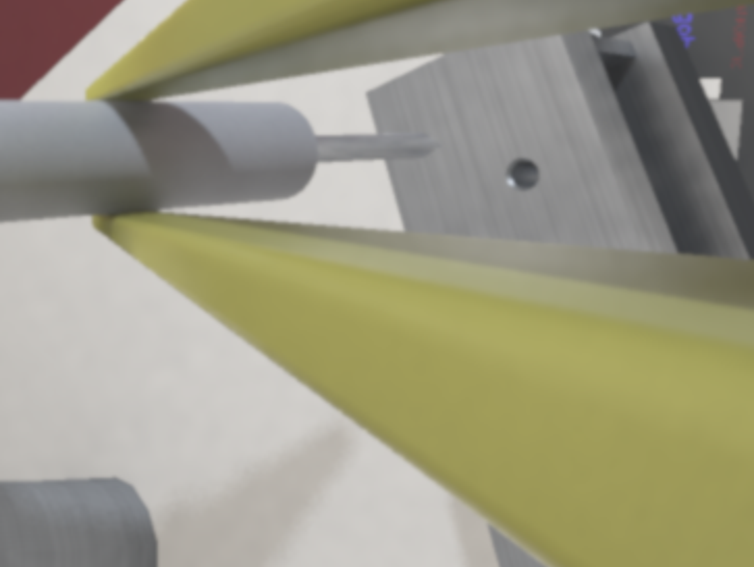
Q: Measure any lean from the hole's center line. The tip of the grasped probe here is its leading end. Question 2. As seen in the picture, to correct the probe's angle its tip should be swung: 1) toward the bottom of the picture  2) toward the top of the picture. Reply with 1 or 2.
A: 1
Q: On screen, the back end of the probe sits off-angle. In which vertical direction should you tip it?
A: Up
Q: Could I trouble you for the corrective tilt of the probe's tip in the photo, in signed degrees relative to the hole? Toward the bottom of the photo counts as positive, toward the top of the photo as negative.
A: +4°
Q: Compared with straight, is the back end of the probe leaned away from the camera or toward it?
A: Toward the camera
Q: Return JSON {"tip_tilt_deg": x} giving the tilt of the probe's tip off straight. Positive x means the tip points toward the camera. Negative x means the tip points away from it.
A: {"tip_tilt_deg": -9}
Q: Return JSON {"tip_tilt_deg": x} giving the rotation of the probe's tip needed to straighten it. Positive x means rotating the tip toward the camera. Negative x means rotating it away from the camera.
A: {"tip_tilt_deg": 9}
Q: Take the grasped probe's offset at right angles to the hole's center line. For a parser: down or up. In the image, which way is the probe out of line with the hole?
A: up
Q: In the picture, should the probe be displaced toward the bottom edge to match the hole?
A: Yes
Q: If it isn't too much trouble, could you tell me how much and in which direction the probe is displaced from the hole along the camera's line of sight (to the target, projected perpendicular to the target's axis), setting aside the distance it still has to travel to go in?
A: 3 mm toward the camera
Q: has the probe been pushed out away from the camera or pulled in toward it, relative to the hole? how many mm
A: pulled in toward the camera, 3 mm
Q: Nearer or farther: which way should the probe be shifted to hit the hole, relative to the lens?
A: Farther
